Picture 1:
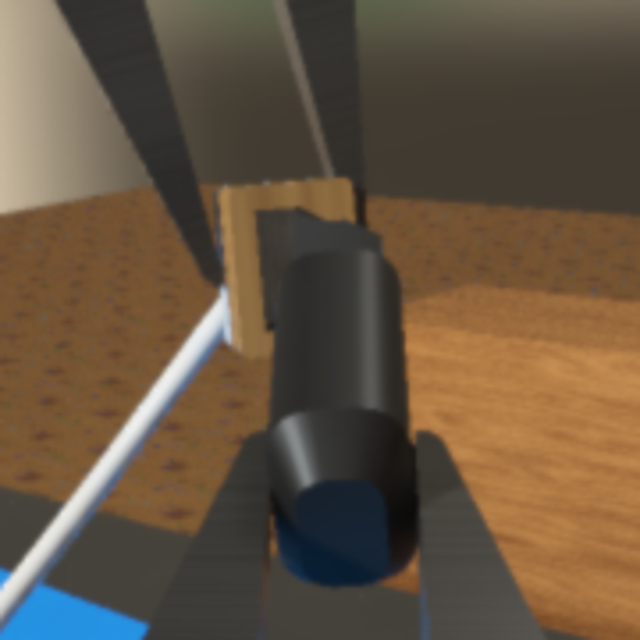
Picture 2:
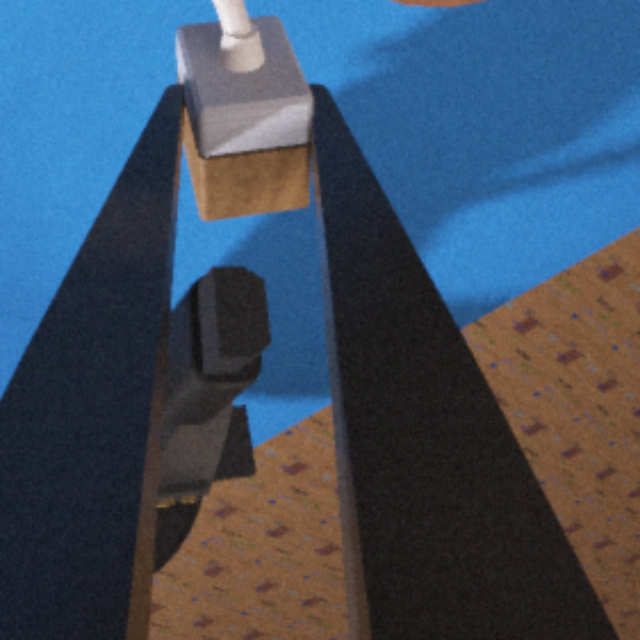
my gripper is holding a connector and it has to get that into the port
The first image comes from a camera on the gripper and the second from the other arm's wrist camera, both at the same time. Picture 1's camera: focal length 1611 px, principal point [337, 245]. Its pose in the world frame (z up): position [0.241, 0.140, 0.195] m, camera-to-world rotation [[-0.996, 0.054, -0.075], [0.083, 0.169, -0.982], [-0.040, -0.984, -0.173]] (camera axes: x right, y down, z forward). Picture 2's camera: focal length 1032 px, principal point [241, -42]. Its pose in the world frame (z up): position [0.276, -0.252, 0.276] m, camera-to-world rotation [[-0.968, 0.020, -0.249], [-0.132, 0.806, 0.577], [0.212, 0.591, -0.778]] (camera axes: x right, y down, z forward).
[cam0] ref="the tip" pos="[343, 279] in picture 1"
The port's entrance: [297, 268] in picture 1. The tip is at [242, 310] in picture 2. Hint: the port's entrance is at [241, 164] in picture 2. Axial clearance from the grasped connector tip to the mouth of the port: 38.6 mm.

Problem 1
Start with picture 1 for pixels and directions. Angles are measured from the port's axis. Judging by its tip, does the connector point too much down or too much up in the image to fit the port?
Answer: up
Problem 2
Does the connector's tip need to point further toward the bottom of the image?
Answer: Yes
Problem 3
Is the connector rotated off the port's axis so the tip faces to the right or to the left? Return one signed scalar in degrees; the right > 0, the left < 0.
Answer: 10
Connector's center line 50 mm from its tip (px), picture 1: [342, 512]
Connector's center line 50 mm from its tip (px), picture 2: [183, 374]
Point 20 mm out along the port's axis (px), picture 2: [242, 243]
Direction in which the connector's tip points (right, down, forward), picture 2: [0.28, -0.57, -0.77]
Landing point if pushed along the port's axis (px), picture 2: [241, 164]
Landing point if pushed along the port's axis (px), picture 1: [297, 267]
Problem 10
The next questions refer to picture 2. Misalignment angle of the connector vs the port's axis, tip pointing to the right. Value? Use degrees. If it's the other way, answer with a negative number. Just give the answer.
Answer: 17
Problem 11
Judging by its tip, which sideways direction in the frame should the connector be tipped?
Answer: Left
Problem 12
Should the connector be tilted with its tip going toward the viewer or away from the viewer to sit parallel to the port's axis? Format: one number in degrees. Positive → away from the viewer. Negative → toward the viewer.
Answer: 24
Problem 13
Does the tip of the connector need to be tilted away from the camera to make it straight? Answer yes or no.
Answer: yes
